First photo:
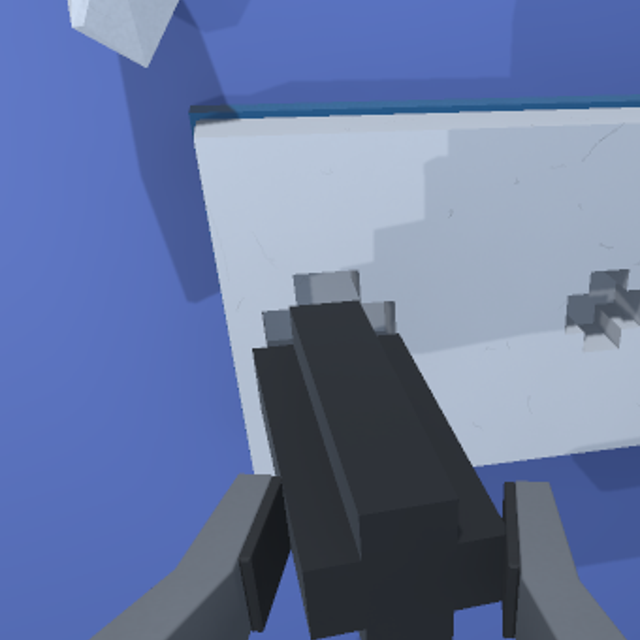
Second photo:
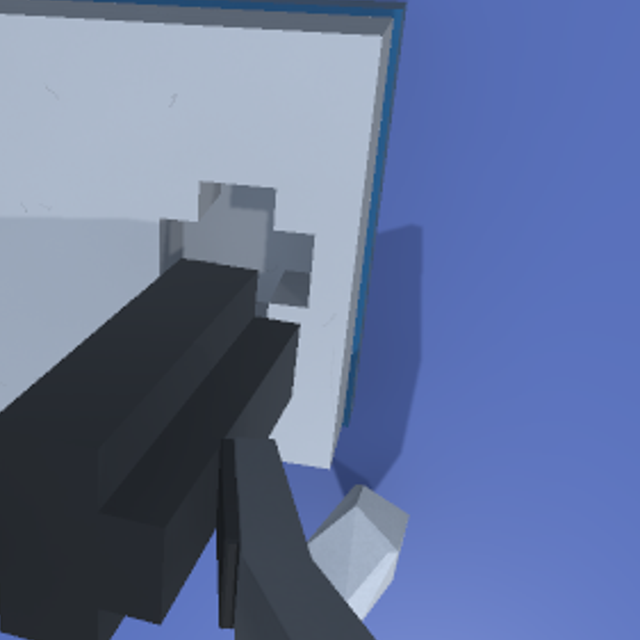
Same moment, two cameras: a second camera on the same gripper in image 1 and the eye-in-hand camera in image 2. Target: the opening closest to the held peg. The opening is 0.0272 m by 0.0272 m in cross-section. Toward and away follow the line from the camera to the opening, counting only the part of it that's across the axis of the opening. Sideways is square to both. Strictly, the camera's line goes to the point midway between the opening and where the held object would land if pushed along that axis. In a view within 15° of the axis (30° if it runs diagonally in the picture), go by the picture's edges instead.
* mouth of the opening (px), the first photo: x=332, y=336
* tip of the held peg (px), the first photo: x=329, y=370
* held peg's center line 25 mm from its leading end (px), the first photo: x=357, y=445
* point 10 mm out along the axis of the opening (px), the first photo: x=337, y=355
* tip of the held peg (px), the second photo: x=213, y=346
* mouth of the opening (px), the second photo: x=233, y=263
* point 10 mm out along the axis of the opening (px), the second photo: x=220, y=284
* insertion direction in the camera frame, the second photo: [0.27, -0.53, 0.80]
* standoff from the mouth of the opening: 24.9 mm
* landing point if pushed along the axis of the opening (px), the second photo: x=248, y=286
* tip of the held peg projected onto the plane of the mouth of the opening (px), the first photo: x=316, y=319

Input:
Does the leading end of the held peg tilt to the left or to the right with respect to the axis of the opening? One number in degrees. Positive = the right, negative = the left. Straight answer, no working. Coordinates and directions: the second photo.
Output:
4.8

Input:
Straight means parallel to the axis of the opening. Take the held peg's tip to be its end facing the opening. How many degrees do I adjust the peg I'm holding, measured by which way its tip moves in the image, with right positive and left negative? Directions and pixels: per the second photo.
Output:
-4.8°

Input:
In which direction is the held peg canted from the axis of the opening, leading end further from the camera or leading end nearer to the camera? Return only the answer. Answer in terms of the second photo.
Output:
further

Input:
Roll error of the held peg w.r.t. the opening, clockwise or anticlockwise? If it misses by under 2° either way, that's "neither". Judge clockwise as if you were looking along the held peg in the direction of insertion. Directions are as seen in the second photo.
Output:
neither

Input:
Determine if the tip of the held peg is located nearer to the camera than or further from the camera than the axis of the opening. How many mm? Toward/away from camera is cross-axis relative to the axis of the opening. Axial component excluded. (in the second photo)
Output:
2.2 mm further

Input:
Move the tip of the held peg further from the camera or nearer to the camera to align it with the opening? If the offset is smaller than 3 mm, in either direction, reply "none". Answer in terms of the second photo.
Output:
none

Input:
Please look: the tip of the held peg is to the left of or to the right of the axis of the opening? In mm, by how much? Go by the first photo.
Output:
2.2 mm left

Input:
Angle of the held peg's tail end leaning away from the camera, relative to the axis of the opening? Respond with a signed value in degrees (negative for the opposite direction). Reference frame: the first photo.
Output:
4.0
